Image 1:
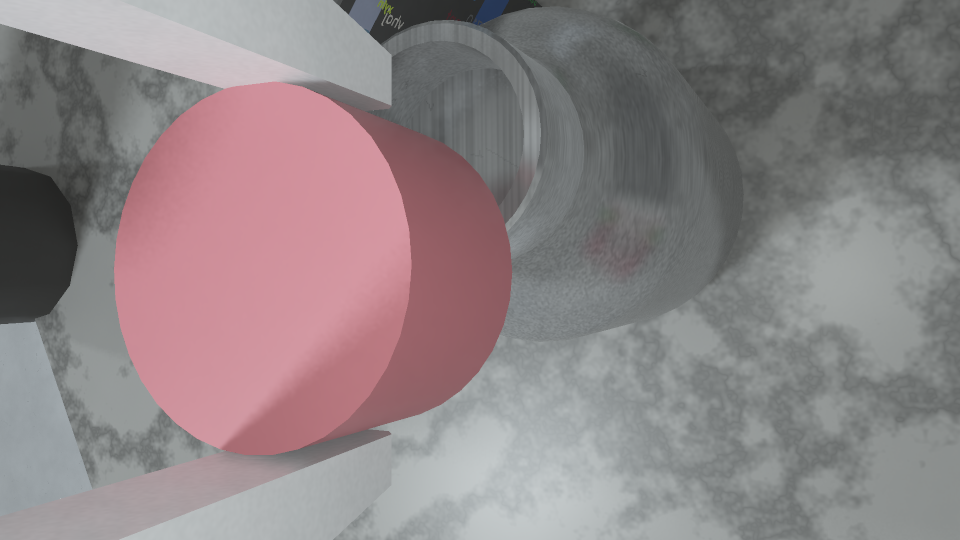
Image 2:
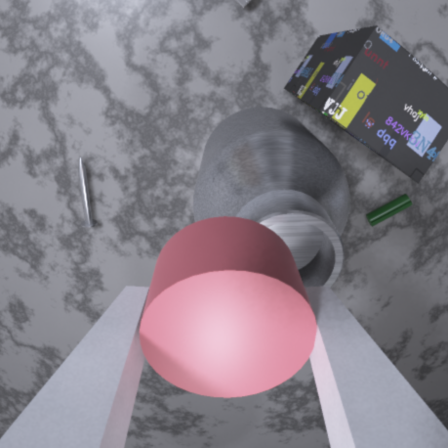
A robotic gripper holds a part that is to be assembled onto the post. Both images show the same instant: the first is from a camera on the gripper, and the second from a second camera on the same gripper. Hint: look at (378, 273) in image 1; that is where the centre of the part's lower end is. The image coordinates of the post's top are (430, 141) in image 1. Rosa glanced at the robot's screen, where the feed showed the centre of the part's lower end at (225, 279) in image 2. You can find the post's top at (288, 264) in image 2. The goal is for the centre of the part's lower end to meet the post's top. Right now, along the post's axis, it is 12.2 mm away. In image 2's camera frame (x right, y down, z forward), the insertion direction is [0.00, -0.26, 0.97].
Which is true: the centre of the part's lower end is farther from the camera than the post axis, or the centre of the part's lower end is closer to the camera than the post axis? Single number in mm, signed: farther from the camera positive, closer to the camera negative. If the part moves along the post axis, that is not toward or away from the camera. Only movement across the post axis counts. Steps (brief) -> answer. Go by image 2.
Image 2: leading end at (225, 279), post at (288, 264)
Image 1: leading end at (378, 273), post at (430, 141)
Let g be the gap along the axis, d the offset away from image 2's camera, and s the offset to the right in image 2
s ≈ -20.8 mm
In image 2 it looks -0.5 mm out along the axis: 0.54 g + 0.83 d + 0.12 s = -0.5
In image 1 it looks 1.7 mm out along the axis: 0.49 g - 0.77 d + 0.41 s = 1.7
Solving: g = 12.2 mm, d = -5.5 mm
=> -5.5
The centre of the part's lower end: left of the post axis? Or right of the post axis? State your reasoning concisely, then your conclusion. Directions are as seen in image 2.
Leading end at (225, 279), post at (288, 264)
Gap along the axis ≈ 12.2 mm
Pushed straight on, it lands at (225, 259)
Its miss has a component of 62.0 px left
Scale that way ≈ 2.98 px/mm
Offset = 62.0 / 2.98 = 20.8 mm
=> Left
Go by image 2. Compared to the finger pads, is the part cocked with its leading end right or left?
Left
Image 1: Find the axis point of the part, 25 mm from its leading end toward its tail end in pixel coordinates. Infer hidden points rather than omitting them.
(268, 268)
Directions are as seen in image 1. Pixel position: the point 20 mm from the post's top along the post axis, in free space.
(362, 120)
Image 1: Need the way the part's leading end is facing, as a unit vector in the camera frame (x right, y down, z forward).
[0.41, 0.03, 0.91]
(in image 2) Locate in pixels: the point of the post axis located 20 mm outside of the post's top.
(298, 299)
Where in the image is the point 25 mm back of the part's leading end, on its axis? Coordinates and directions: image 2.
(228, 334)
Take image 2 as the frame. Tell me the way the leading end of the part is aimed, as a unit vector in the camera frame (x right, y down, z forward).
[-0.03, -0.26, 0.97]
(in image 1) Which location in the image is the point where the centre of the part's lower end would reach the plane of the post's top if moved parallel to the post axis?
(417, 273)
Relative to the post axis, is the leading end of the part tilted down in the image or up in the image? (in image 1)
Down
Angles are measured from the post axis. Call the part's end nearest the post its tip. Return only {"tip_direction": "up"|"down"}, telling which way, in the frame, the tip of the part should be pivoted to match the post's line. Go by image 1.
{"tip_direction": "up"}
